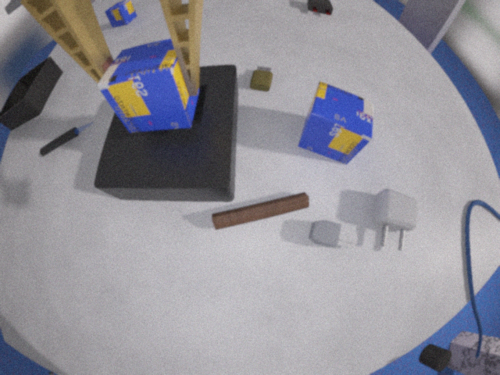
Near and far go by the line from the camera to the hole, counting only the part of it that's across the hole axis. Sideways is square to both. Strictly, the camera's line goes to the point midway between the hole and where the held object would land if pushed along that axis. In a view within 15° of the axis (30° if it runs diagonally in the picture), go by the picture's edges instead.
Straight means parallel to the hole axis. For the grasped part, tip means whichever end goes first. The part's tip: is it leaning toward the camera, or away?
toward
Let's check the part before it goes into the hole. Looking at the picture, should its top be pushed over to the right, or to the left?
Left
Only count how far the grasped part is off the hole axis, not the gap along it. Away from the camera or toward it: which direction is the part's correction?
Away from the camera.
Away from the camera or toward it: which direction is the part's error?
Toward the camera.
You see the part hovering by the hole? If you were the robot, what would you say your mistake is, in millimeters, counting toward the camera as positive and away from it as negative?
+9.6 mm
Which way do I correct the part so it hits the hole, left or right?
right
